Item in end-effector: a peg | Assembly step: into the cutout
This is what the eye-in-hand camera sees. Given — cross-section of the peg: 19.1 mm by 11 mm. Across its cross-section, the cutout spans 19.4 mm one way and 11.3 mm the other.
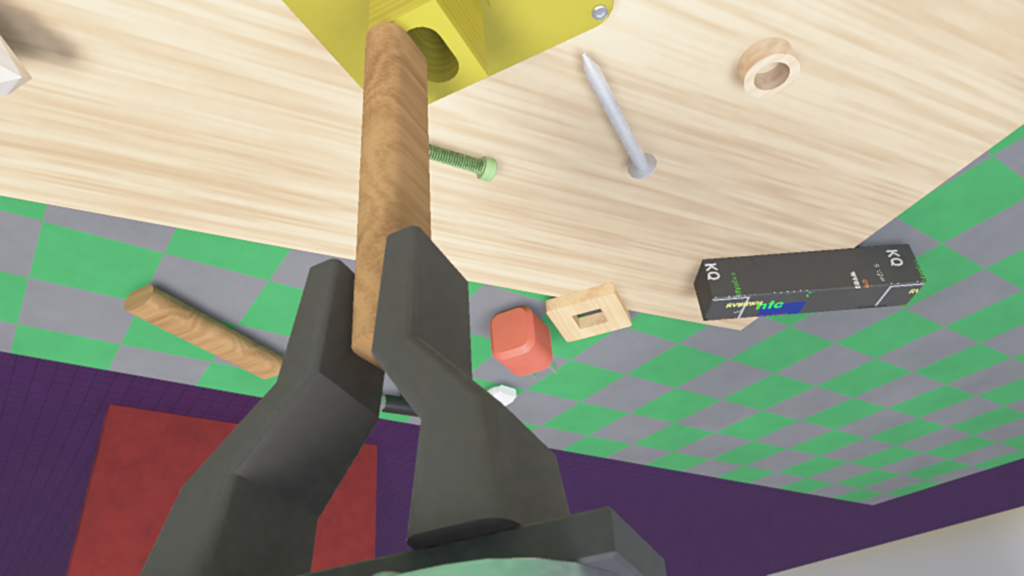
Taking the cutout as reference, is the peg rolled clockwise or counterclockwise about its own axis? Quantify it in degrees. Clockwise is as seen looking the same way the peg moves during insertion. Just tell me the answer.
counterclockwise, 1 degree

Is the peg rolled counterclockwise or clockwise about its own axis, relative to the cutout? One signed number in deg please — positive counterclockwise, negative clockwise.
+1

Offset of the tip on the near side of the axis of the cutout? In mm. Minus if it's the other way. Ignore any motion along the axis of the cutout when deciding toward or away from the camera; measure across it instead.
+2.3

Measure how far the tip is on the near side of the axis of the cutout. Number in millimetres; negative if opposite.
+2.3

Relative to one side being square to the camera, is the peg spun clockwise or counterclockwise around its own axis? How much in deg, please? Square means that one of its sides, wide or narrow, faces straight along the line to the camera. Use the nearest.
counterclockwise, 36 degrees
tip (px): (396, 51)
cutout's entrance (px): (430, 55)
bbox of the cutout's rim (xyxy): [400, 26, 459, 82]
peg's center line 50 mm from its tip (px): (395, 198)
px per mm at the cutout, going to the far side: 3.1
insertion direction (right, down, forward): [-0.08, -0.84, 0.54]
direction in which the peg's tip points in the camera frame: [-0.08, -0.84, 0.54]
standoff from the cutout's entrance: 1.6 mm
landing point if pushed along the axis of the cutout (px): (396, 47)
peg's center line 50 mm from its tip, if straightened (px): (395, 198)
